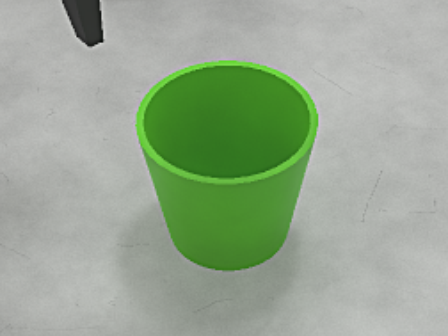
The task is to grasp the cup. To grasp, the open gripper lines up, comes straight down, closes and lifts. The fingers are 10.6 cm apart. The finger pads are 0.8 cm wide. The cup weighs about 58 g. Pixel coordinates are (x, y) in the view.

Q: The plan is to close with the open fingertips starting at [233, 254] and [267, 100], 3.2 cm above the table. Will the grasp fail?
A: No
